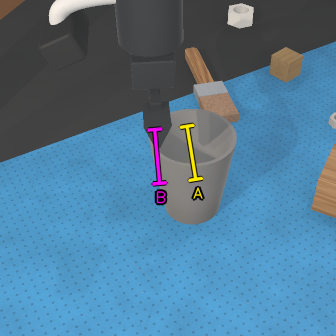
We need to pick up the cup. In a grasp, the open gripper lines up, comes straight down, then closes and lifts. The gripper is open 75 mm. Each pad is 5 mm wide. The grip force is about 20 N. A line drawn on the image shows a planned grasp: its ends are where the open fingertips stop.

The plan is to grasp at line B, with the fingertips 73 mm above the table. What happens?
It slips out as the fingers close.
